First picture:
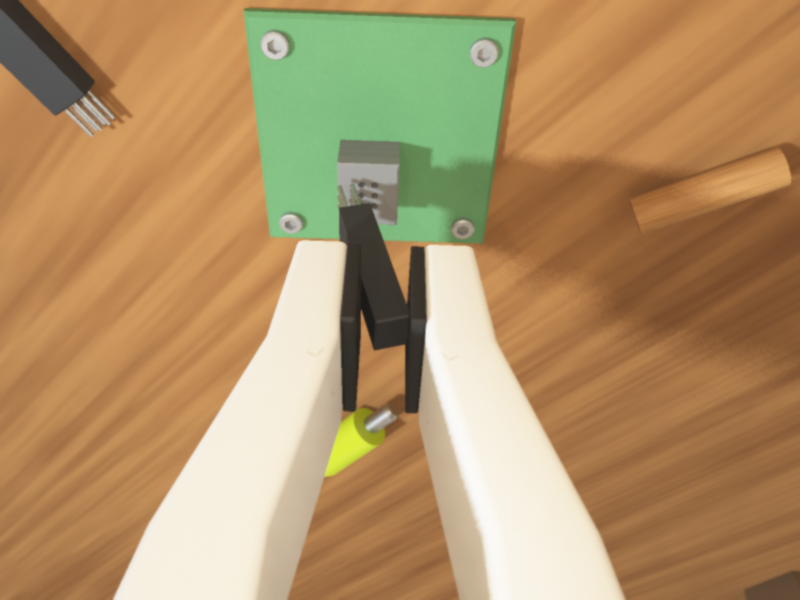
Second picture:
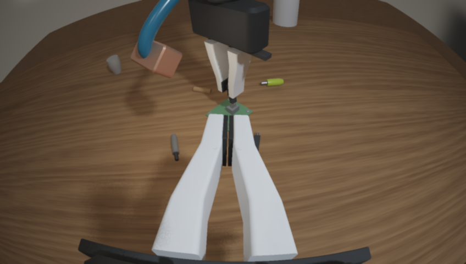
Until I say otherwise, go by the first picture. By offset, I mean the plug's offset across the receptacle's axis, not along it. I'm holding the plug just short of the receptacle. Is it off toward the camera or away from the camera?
It's off toward the camera.
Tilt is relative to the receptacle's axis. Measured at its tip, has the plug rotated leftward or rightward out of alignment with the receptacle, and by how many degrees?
Leftward, 17°
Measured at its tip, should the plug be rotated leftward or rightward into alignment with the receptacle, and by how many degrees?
Rightward, 17°
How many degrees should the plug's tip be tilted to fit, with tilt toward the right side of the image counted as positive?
17°
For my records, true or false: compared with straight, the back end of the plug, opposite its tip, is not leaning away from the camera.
False
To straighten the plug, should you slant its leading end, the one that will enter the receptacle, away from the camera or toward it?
away
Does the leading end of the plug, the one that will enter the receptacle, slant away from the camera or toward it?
toward
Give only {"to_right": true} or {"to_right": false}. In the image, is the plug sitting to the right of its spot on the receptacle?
{"to_right": false}
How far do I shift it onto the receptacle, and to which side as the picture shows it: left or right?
4.5 mm to the right
